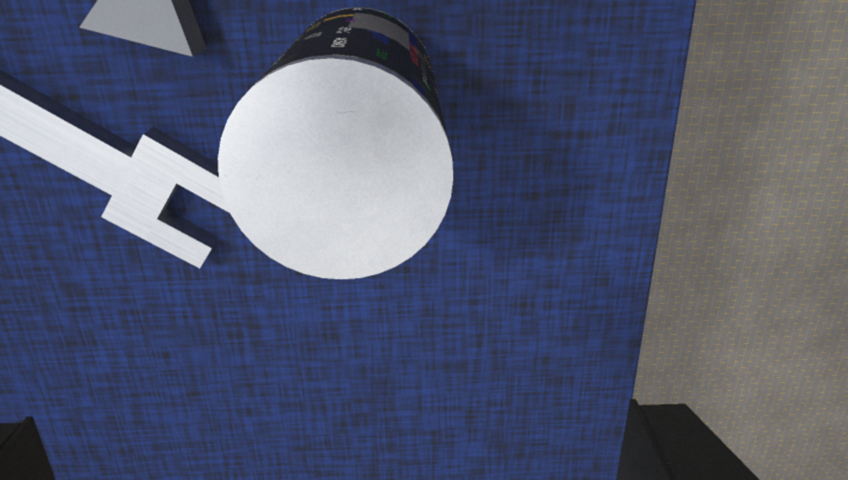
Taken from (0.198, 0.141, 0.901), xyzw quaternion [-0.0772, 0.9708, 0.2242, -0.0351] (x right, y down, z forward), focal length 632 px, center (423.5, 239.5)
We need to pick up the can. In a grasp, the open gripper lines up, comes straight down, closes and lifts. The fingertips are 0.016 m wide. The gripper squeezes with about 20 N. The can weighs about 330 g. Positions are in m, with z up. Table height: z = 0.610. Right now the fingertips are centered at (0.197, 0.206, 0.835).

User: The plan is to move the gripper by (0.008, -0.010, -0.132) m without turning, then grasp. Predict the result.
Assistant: It's held firmly, and lifts cleanly.

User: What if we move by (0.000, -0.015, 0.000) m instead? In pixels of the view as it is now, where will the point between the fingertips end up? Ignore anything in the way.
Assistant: (352, 364)

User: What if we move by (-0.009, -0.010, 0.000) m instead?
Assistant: (415, 401)

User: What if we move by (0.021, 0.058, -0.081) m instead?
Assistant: (268, 387)

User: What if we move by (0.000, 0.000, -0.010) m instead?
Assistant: (344, 403)

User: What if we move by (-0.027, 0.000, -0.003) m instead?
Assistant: (524, 455)
